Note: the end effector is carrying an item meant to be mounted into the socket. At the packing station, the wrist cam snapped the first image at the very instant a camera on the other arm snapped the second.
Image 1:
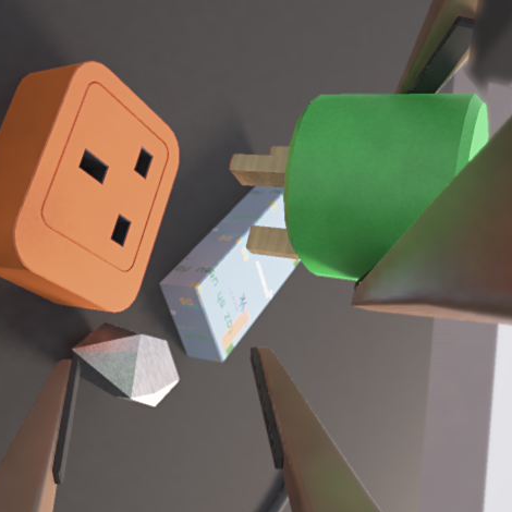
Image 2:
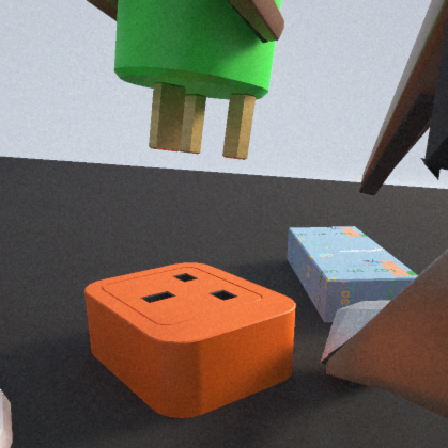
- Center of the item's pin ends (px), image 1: (247, 183)
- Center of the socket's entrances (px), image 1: (111, 180)
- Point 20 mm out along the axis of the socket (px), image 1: (166, 178)
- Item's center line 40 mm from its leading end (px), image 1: (419, 195)
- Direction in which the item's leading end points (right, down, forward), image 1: [-0.87, -0.12, 0.48]
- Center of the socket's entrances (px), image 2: (178, 291)
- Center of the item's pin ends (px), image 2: (185, 152)
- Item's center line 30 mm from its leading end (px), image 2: (197, 38)
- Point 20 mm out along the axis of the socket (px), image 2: (176, 230)
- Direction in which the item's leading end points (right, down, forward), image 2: [-0.11, 0.94, 0.31]
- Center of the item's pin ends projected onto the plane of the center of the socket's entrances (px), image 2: (189, 288)
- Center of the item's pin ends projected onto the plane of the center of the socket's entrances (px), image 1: (121, 187)

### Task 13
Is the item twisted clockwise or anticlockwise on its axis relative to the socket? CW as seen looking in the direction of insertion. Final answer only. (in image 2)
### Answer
Anticlockwise

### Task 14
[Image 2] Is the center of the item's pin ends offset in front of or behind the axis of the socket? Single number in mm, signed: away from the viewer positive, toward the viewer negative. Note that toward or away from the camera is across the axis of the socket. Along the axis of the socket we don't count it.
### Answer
2

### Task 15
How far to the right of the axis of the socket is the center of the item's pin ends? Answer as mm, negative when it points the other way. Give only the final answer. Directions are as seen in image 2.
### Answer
4

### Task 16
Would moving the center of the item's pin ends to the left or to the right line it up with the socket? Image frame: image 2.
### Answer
Left

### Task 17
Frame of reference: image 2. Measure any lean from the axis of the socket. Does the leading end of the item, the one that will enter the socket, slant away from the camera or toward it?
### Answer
toward

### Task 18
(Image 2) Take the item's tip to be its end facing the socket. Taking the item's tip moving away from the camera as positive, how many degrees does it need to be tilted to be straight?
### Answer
4.5°

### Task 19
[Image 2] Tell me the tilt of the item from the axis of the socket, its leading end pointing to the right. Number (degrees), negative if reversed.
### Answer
-8.1

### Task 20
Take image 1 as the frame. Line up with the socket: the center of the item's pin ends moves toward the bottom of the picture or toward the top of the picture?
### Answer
Up

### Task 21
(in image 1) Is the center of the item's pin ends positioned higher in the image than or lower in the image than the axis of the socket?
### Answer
Lower
